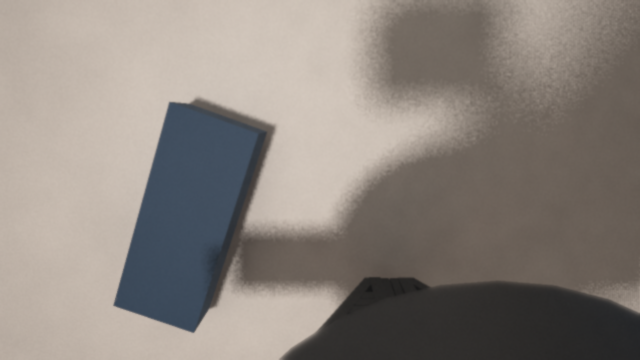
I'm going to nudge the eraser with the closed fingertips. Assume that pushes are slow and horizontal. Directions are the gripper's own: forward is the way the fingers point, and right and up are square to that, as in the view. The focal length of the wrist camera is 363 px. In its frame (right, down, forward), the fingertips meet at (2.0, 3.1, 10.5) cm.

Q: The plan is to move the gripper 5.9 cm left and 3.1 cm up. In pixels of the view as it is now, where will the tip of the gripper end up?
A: (180, 183)

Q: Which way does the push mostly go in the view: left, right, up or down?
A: left

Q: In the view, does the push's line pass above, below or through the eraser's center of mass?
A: Above it

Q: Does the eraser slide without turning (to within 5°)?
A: No
